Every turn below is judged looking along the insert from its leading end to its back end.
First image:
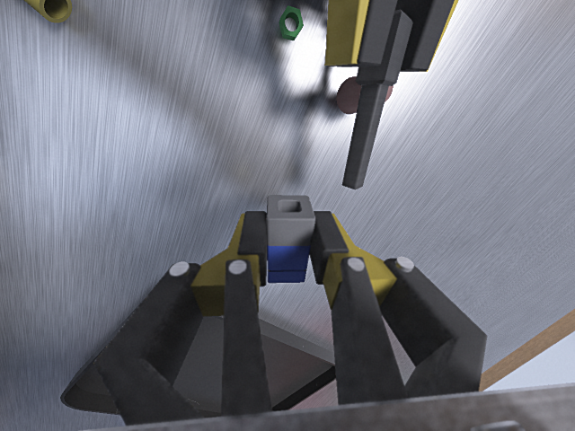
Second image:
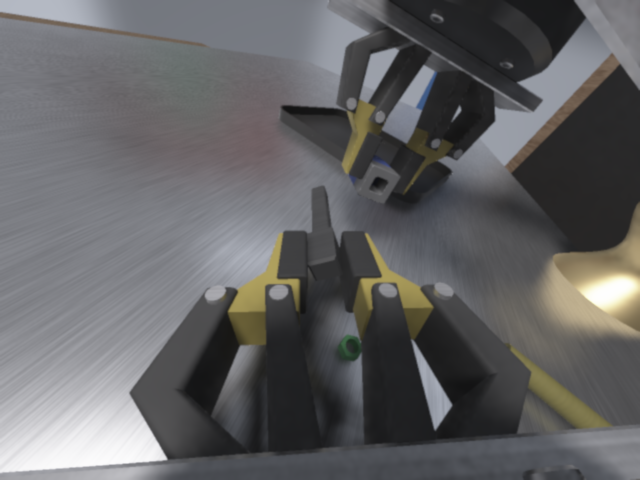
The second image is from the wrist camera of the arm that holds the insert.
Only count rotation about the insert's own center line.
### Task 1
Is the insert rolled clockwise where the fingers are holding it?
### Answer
yes
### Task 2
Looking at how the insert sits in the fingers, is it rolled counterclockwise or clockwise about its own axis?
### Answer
clockwise
